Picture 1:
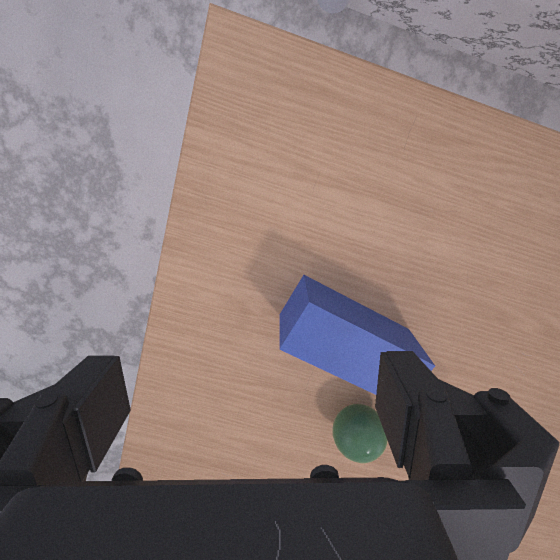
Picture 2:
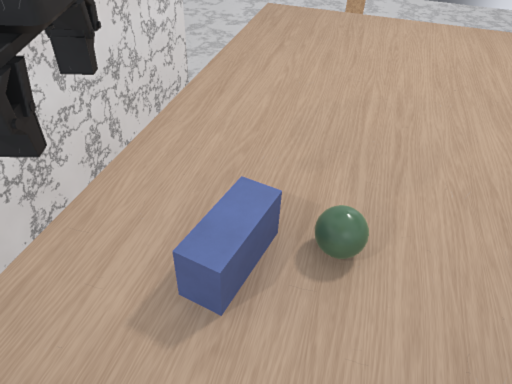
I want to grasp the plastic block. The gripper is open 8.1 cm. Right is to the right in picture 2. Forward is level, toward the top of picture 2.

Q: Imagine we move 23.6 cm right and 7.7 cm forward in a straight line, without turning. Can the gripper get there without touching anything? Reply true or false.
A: true
